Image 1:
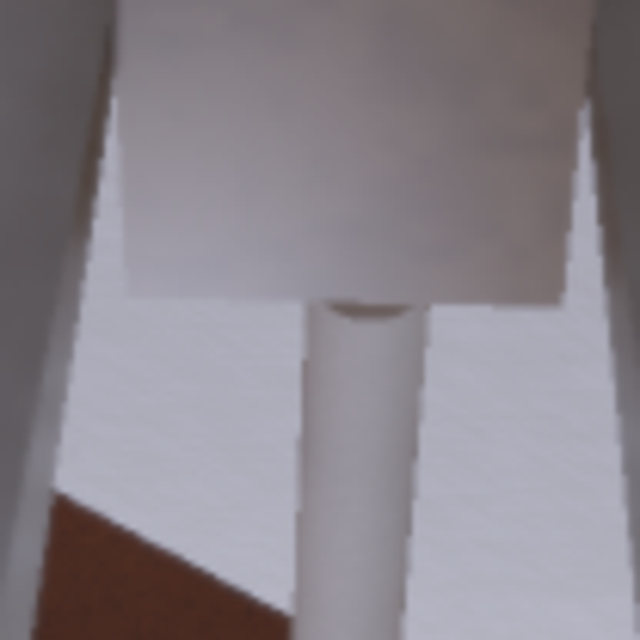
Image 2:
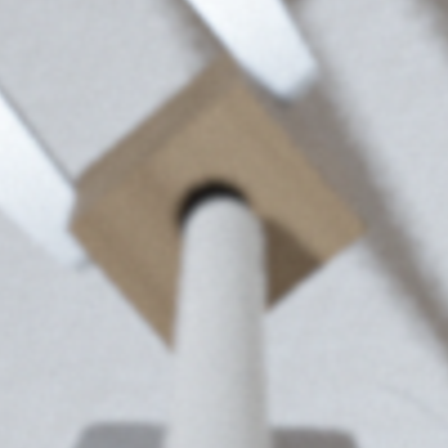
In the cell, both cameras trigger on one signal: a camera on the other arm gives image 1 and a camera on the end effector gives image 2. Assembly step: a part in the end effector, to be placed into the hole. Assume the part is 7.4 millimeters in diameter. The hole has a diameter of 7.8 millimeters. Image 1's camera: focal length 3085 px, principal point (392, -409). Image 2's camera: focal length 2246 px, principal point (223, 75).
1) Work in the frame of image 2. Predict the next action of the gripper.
Move the part 0.8 mm left. Then push it straight in.
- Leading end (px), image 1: (369, 269)
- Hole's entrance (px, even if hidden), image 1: (362, 177)
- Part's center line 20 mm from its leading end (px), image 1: (357, 467)
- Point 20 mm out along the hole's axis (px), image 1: (356, 385)
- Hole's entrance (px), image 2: (214, 217)
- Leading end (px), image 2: (223, 238)
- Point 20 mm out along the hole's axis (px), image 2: (216, 264)
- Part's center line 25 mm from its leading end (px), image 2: (222, 304)
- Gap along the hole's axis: 9.3 mm
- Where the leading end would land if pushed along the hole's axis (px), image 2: (222, 217)
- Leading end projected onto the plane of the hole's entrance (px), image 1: (372, 169)
